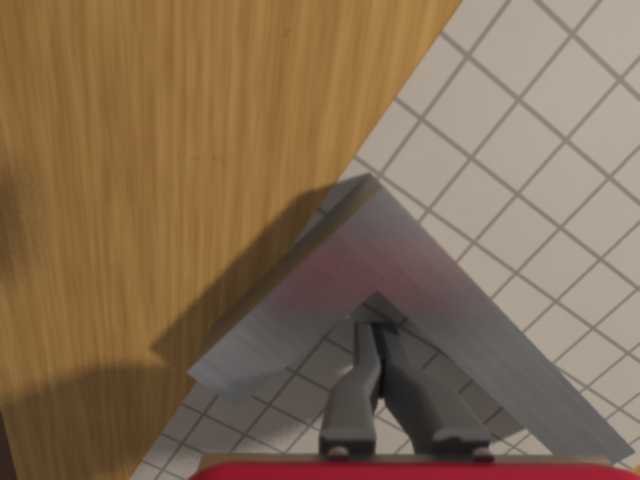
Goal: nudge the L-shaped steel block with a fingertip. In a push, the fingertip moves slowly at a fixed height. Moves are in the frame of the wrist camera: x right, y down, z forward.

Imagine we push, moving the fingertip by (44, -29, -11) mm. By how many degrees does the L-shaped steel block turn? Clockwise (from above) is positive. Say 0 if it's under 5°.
0
